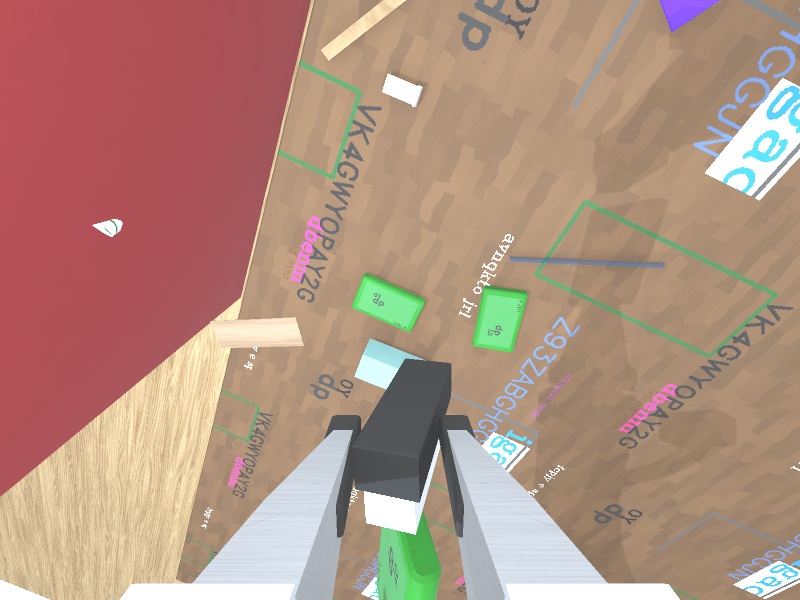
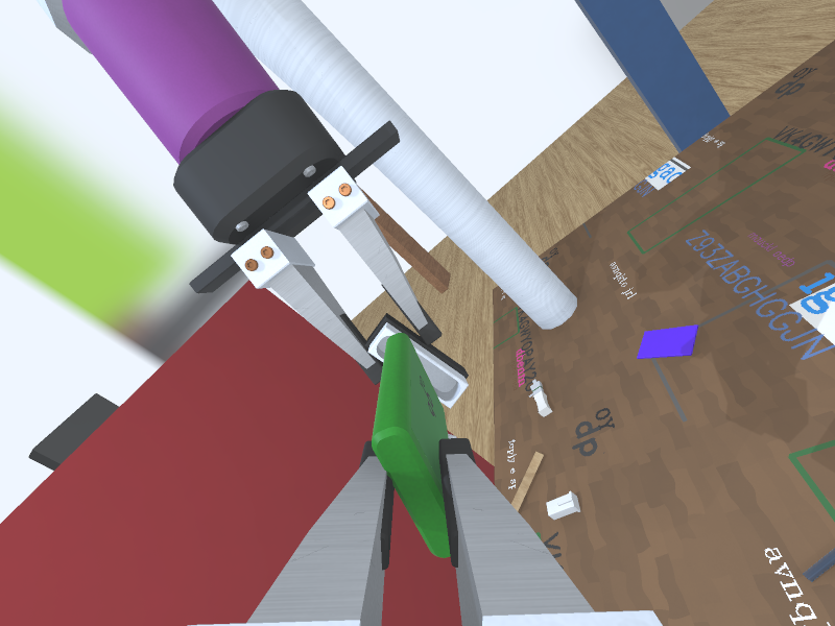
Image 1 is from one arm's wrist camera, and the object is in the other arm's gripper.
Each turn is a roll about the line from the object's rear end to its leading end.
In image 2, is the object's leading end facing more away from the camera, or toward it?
Away
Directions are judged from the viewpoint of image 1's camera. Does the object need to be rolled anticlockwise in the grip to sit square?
Yes
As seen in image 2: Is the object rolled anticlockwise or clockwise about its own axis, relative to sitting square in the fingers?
Anticlockwise
